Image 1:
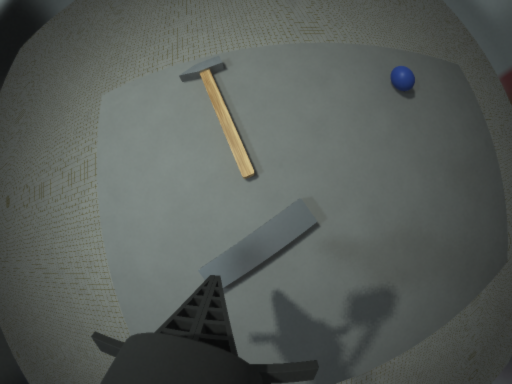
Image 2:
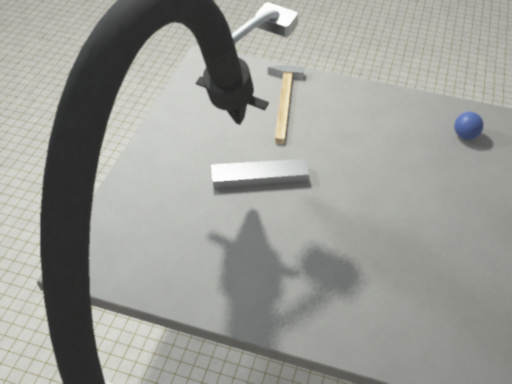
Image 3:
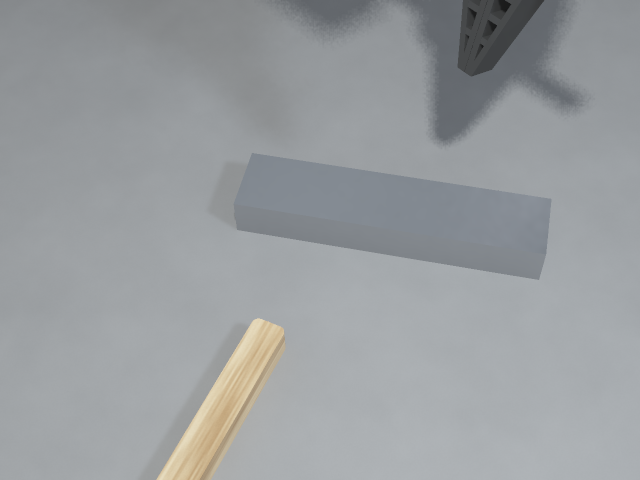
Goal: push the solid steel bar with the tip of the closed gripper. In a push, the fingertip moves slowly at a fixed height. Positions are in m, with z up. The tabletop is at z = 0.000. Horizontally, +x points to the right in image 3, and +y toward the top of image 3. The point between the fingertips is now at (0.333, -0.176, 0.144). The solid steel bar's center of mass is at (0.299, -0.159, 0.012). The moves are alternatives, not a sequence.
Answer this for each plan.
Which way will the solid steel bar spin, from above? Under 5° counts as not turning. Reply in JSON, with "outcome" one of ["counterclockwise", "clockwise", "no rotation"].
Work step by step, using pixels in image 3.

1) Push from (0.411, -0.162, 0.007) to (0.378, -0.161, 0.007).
Center of mass: (391, 214)
Path: (577, 223) to (521, 222)
The line of the push goes through the center of mass.
That leaves almost no lever to turn it.
Answer: {"outcome": "no rotation"}

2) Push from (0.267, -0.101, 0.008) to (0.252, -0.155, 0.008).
Center of mass: (391, 214)
Path: (337, 149) to (313, 215)
Looking along the push, its line passes 0.047 m right of the center of mass.
Pushing on the right turns it counterclockwise.
Answer: {"outcome": "counterclockwise"}
